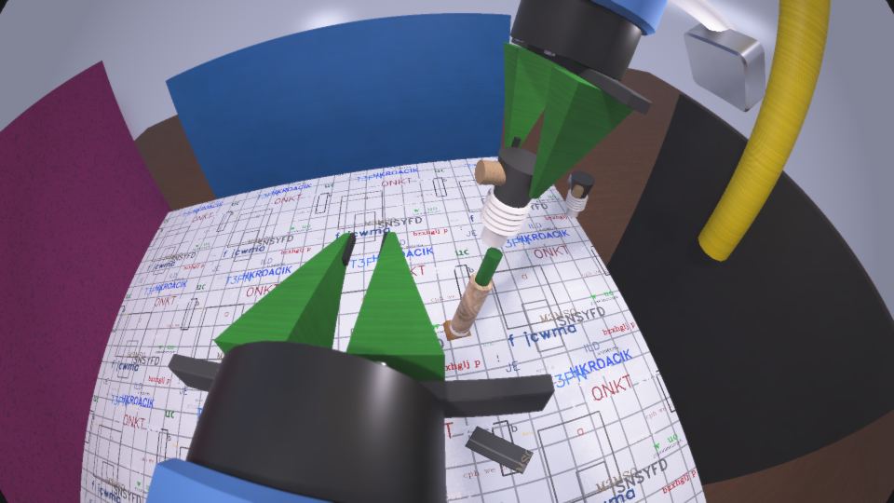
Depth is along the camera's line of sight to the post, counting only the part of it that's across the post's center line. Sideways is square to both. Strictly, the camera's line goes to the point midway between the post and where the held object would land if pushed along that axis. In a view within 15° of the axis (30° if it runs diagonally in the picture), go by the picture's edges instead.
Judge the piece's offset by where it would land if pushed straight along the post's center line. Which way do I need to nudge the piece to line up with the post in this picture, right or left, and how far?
Right, 5.6 mm
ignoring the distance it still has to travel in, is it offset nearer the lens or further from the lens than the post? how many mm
nearer the lens, 8.1 mm
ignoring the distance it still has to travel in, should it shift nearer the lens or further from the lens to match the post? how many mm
further from the lens, 8.1 mm
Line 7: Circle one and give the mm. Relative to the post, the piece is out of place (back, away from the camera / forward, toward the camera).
Forward, toward the camera, 8.1 mm
